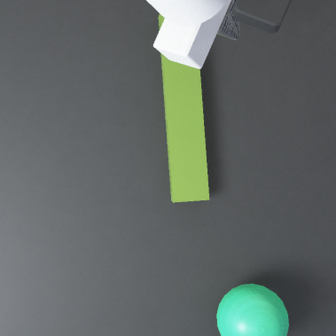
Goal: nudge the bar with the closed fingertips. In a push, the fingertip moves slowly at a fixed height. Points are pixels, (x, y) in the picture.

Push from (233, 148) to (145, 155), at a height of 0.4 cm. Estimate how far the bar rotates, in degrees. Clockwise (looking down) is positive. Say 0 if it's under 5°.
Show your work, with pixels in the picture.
In the picture, it goes mostly left.
The center of mass is at (183, 106).
The push's line passes below the center of mass.
Pushing left, below the center of mass, turns it clockwise.
Answer: 41
